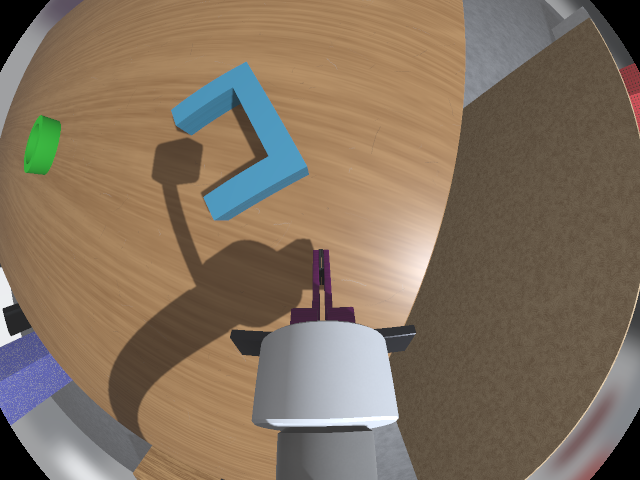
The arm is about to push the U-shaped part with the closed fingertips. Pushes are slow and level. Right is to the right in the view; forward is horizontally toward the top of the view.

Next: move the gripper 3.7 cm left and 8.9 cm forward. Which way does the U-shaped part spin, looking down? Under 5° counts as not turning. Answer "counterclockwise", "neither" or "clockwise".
counterclockwise
